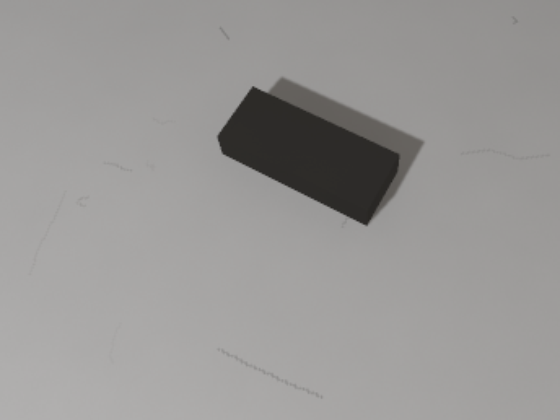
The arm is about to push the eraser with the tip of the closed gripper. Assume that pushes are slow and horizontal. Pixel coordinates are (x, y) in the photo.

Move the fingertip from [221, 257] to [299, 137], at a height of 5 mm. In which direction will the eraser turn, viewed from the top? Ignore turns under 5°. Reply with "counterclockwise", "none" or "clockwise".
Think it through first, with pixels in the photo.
In the photo, it goes mostly up.
The center of mass is at [308, 154].
The push's line passes left of the center of mass.
Pushing up, left of the center of mass, turns it clockwise.
Answer: clockwise
